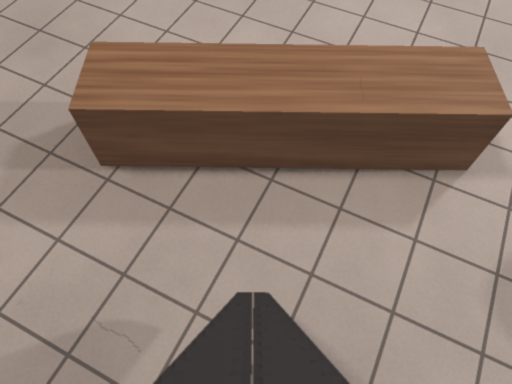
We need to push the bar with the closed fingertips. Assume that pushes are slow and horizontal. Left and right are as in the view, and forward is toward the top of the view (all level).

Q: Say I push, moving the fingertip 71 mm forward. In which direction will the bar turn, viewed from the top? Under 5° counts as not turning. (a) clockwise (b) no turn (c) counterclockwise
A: a

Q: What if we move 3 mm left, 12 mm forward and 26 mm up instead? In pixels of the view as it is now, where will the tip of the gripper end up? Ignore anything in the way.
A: (239, 213)

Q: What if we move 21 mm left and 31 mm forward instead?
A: (181, 196)

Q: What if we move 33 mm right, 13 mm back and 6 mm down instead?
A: (382, 360)

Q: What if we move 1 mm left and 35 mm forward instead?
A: (251, 184)
